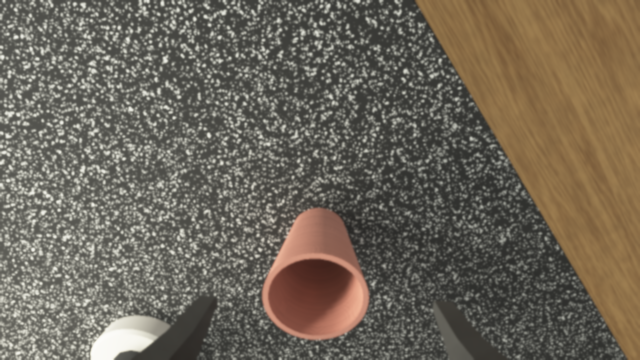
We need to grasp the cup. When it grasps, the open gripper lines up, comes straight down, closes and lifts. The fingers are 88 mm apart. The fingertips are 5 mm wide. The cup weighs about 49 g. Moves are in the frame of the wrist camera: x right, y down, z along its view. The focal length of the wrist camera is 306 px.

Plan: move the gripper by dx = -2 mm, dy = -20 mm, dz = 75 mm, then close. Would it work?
No

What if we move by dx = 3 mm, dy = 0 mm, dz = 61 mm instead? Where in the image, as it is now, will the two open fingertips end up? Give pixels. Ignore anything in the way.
(254, 260) and (400, 263)

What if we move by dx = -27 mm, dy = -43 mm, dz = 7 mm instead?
(160, 193) and (364, 196)

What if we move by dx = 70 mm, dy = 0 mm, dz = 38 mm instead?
(372, 272) and (539, 275)
